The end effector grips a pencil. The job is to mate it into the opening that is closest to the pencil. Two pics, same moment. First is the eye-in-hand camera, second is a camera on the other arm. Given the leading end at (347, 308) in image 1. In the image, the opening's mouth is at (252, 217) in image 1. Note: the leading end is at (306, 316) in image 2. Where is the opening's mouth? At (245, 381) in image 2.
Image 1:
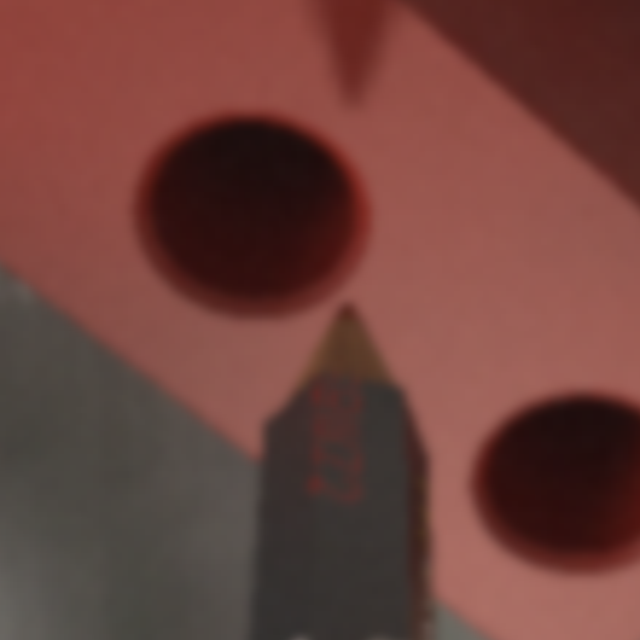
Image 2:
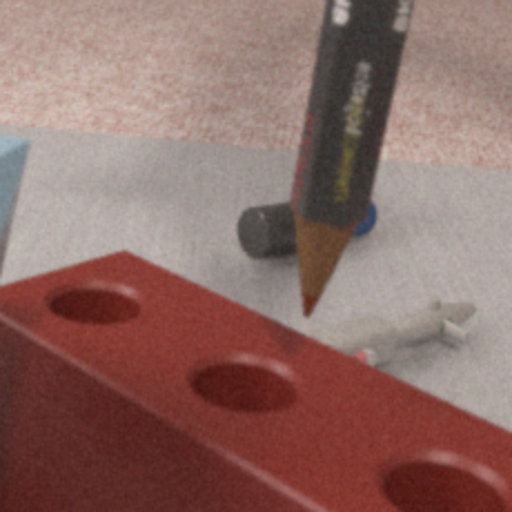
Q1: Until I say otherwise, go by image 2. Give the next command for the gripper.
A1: Swing the pencil's rear end 3 deg to the left, pivoting on its leading end. Move the pencil 7.2 mm to the left. Then guide it straight in.
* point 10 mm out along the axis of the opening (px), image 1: (238, 291)
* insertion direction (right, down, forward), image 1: [0.05, -0.53, 0.85]
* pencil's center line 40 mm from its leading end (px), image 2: (365, 20)
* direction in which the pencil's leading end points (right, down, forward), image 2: [-0.13, 0.91, 0.40]
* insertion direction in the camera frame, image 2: [-0.08, 0.92, 0.39]
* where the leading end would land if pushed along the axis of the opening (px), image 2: (296, 387)
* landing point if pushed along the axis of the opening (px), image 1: (356, 224)
